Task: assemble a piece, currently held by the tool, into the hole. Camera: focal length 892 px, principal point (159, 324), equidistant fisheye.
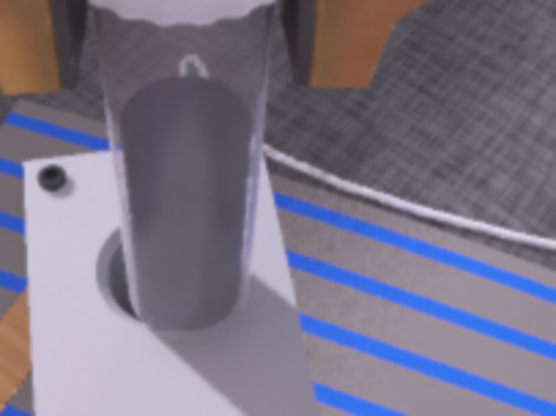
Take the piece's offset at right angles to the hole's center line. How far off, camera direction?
5.0 mm too close to the camera.

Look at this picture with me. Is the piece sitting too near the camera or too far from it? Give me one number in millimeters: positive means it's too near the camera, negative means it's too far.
+5.0 mm

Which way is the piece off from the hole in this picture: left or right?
right
